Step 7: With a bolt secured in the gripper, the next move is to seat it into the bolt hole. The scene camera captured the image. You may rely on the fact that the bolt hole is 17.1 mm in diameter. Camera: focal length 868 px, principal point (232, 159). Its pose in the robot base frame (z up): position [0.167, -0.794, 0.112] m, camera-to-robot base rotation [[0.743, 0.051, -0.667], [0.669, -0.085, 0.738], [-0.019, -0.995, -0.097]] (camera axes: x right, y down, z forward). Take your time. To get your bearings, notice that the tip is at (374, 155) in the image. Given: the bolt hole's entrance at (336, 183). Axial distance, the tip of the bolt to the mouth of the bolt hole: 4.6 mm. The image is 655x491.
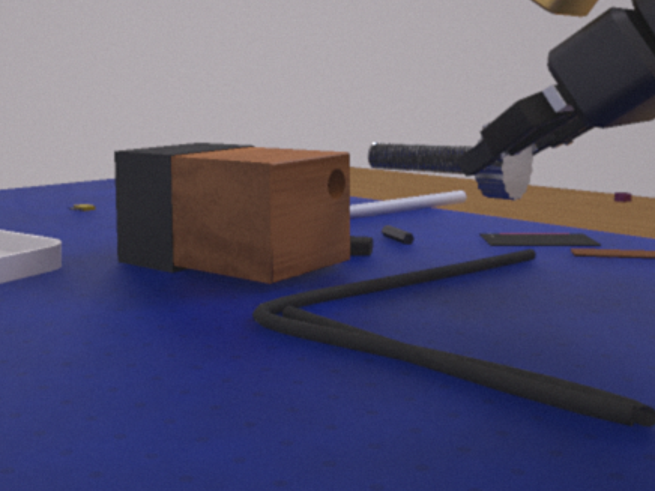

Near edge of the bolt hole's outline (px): (327, 183)
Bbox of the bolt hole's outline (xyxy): [327, 168, 345, 199]
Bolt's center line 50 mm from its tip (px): (453, 159)
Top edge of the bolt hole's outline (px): (337, 168)
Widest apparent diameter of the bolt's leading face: 25 px
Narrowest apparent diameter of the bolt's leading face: 13 px
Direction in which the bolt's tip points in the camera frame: [-0.75, -0.05, 0.66]
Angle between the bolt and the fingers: 34.0°
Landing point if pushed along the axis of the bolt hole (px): (367, 154)
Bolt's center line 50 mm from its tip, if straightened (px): (452, 159)
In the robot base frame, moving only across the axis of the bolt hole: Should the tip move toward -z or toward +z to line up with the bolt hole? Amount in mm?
-z, 13.8 mm
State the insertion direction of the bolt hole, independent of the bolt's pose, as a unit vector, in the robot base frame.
[-1.00, 0.00, 0.00]
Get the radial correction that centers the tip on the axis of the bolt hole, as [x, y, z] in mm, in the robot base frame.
[0.0, -31.3, -13.8]
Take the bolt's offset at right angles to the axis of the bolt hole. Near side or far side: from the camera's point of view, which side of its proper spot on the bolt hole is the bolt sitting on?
Far side
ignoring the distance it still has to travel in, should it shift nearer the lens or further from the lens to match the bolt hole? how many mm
nearer the lens, 29.3 mm
